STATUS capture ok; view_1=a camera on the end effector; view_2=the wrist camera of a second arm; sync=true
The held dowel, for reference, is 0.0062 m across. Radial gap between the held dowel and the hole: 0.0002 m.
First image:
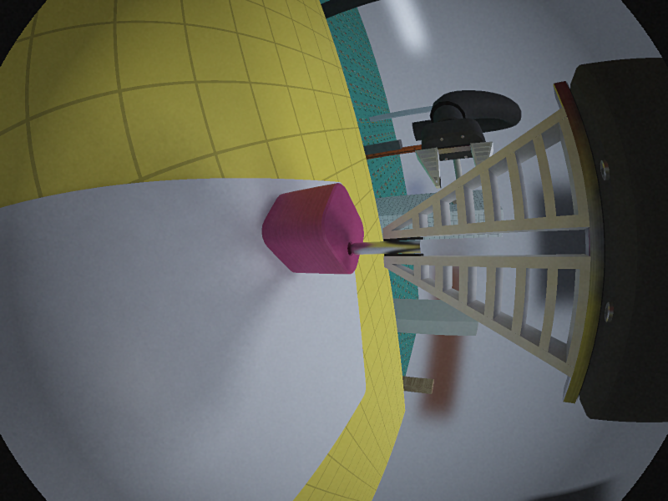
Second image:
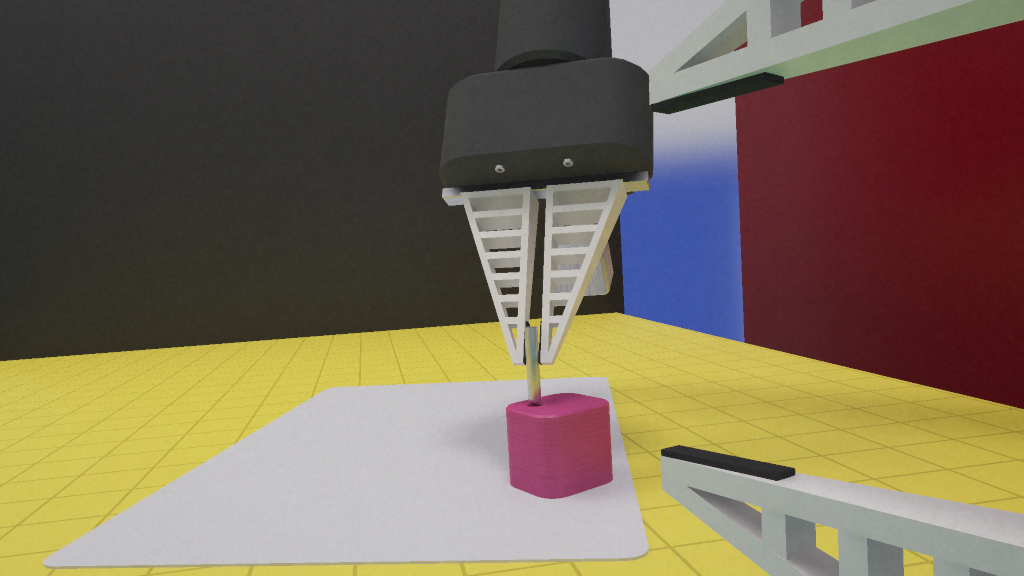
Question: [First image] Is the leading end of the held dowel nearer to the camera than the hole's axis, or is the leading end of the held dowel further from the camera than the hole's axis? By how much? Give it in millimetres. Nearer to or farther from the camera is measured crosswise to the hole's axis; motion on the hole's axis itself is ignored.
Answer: nearer, 0.1 mm
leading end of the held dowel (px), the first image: [350, 248]
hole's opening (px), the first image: [350, 248]
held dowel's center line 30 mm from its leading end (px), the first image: [408, 246]
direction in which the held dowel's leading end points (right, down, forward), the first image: [-0.88, 0.03, 0.47]
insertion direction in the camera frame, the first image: [-0.88, 0.03, 0.48]
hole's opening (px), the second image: [534, 404]
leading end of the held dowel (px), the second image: [535, 404]
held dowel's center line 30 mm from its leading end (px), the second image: [531, 340]
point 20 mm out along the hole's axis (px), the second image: [532, 361]
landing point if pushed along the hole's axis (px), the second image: [535, 404]
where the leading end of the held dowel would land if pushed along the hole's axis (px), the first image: [350, 248]
